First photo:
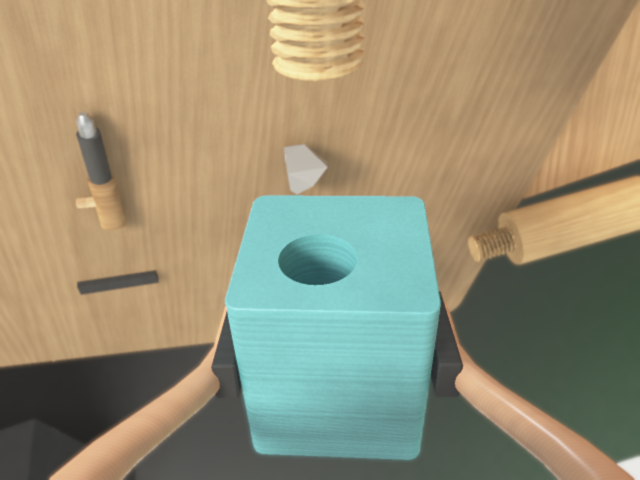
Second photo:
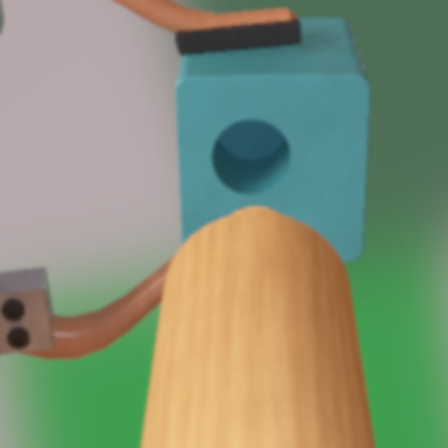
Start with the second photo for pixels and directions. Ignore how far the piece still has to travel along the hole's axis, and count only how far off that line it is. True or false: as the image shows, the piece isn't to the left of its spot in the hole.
True
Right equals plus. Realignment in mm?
-1.0 mm
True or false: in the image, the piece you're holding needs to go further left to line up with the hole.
True
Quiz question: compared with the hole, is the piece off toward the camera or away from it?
Away from it
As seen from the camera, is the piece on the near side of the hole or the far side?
far
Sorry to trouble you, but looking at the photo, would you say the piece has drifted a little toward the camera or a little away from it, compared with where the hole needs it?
away
